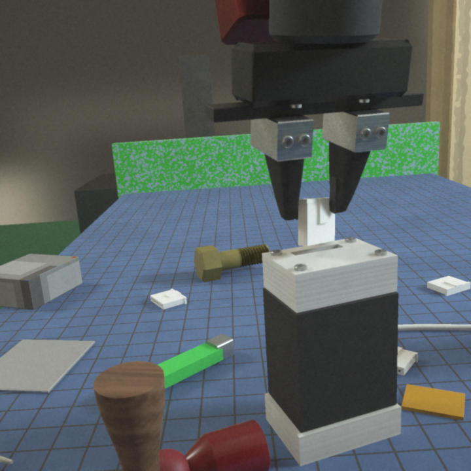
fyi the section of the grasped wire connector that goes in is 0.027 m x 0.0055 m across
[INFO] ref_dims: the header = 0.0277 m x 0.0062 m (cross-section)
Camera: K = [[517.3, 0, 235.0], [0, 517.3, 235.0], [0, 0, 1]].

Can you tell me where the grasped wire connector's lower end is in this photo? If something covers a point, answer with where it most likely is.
(317, 243)
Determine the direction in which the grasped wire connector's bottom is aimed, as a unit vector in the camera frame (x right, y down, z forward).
[0.01, 1.00, 0.09]
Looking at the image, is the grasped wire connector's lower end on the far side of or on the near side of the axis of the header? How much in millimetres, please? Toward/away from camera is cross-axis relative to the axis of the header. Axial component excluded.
0 mm
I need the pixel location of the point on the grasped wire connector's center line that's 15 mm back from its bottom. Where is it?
(317, 213)
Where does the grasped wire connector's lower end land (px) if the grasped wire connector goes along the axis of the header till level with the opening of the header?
(317, 249)
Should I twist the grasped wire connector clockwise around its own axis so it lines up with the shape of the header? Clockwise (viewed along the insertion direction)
yes
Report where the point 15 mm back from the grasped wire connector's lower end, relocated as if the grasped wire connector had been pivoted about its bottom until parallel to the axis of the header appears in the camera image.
(316, 214)
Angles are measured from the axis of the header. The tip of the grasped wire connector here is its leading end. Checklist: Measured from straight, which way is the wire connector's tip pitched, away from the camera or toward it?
The tip is pitched 10° toward the camera.
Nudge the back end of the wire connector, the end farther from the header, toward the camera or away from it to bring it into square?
Toward the camera
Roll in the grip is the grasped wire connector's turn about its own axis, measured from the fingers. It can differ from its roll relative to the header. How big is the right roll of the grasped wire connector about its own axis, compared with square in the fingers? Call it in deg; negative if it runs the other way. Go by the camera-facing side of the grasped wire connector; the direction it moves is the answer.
31
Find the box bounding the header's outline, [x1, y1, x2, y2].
[289, 244, 344, 255]
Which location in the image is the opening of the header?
(317, 249)
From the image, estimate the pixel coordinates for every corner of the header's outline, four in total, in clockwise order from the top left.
(289, 252), (337, 244), (344, 246), (295, 255)
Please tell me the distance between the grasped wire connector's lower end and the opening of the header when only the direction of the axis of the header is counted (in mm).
3
